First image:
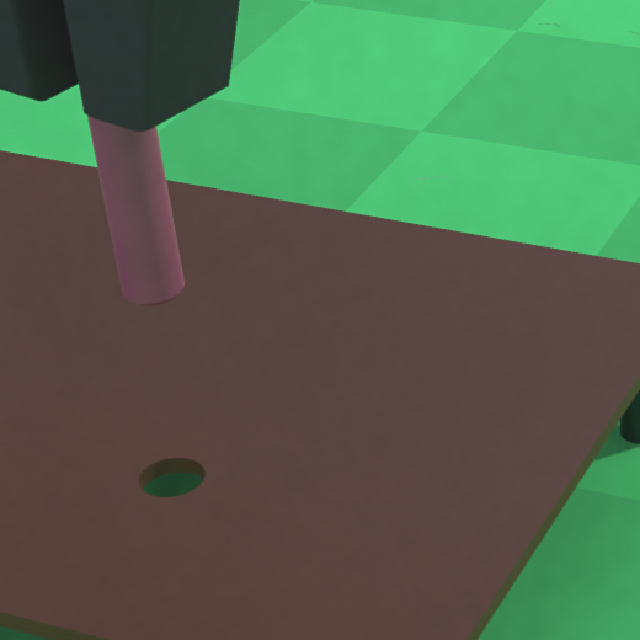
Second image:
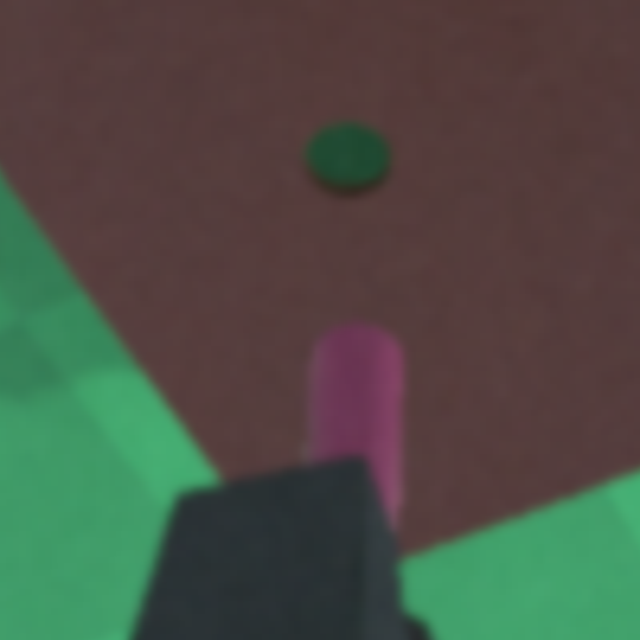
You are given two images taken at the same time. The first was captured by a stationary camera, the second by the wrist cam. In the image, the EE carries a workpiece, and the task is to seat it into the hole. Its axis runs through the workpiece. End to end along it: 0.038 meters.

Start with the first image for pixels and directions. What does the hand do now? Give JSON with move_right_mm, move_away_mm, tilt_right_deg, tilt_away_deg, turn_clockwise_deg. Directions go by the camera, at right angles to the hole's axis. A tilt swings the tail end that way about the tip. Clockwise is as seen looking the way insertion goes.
{"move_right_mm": -1.0, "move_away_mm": 0.3, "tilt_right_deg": 2, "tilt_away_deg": 0, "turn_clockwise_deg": 0}
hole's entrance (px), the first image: (171, 477)
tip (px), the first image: (154, 293)
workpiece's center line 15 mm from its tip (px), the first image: (126, 146)
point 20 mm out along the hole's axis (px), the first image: (143, 298)
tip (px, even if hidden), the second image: (357, 353)
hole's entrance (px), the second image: (347, 160)
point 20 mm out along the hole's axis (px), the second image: (345, 338)
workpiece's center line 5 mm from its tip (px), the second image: (355, 404)
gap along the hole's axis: 20.6 mm
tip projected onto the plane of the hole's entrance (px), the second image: (358, 169)
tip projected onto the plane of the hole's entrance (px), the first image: (182, 477)
